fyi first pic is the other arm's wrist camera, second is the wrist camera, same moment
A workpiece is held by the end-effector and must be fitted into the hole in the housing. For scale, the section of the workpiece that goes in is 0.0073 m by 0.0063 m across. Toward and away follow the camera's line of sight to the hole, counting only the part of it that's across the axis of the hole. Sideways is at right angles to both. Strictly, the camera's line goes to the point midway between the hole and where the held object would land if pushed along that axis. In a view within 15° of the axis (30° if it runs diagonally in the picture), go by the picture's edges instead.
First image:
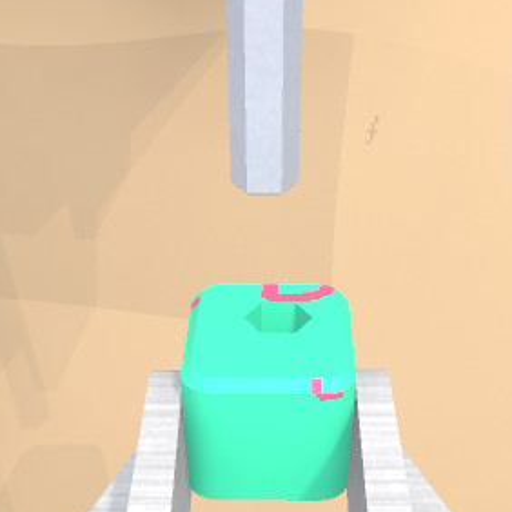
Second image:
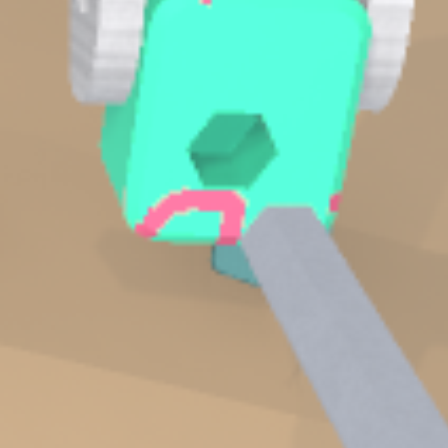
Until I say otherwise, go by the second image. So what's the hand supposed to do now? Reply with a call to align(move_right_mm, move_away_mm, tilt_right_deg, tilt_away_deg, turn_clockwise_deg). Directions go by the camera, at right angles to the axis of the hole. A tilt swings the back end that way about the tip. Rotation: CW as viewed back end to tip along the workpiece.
align(0.0, -2.7, 0, 0, 0)
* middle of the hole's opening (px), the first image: (278, 317)
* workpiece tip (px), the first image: (264, 185)
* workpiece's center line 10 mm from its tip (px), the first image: (264, 85)
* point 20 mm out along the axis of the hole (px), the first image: (279, 140)
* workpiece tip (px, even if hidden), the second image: (281, 238)
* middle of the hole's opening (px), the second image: (232, 150)
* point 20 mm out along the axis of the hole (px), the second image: (281, 238)
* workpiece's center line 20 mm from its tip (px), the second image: (339, 341)
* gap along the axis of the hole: 14.6 mm
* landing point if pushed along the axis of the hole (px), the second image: (245, 175)
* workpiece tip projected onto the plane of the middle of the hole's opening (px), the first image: (265, 307)
